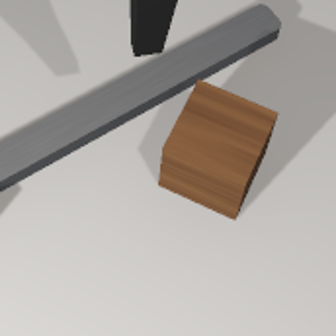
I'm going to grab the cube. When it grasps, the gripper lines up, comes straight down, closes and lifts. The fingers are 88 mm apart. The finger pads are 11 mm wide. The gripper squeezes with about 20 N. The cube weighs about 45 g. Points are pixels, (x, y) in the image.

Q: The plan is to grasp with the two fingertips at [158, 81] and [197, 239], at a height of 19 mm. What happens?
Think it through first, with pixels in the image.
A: Way in: clear.
The fingers overlap it by 23 mm from their tips.
They meet a corner or a slope.
That's too steep for friction to hold.
Answer: It slips out as the fingers close.
